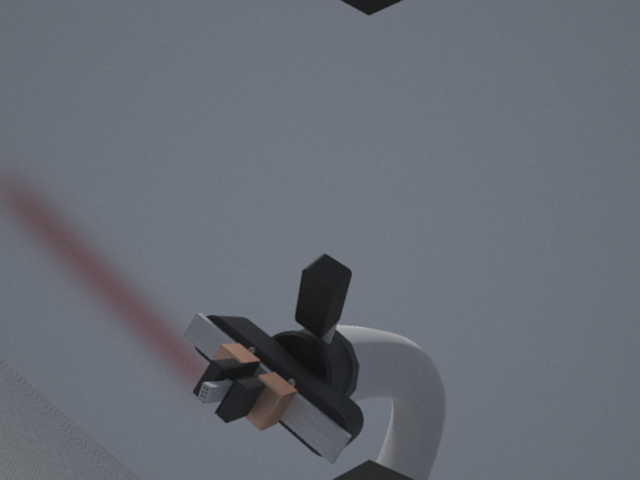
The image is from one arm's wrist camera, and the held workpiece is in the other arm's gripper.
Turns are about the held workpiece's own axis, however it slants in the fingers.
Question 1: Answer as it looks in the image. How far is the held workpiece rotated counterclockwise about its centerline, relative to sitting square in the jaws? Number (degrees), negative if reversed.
16
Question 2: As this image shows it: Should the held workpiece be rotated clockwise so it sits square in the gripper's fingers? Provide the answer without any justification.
yes
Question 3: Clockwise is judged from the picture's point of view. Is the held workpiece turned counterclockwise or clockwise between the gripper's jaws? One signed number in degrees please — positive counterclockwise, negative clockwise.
16
